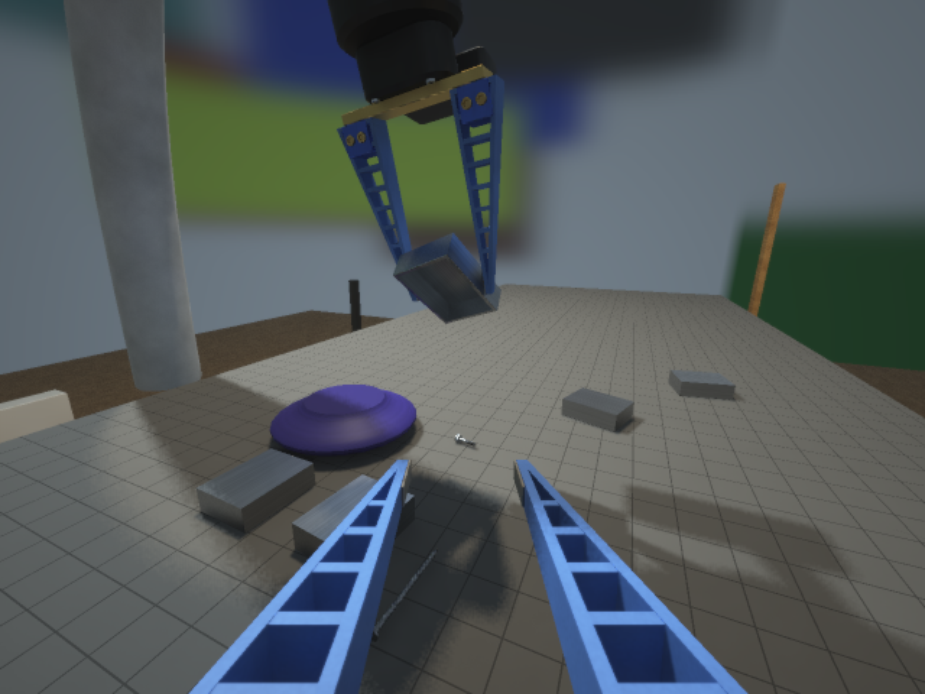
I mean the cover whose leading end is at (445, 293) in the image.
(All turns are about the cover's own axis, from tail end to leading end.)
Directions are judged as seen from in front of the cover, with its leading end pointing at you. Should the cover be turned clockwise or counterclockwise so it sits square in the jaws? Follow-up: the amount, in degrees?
14.2° clockwise
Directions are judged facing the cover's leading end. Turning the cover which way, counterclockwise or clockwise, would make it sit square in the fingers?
clockwise
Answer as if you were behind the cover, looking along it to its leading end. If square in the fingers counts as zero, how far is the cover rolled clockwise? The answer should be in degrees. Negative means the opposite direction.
+14.2
